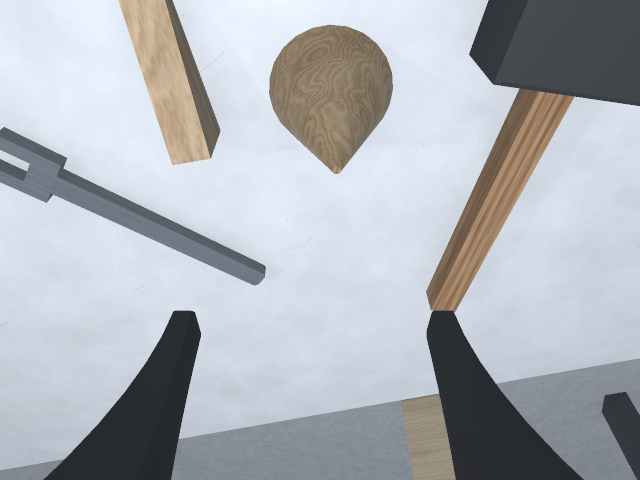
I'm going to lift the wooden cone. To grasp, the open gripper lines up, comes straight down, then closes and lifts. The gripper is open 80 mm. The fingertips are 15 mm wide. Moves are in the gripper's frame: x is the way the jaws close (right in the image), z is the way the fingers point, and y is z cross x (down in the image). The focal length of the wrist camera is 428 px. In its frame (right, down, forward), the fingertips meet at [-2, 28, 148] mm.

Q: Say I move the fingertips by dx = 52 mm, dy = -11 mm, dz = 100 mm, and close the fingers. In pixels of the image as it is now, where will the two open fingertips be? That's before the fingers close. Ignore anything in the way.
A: [338, 149] and [496, 149]

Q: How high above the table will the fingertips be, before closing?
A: 69 mm

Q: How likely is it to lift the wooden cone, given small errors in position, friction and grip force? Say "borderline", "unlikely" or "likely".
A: unlikely
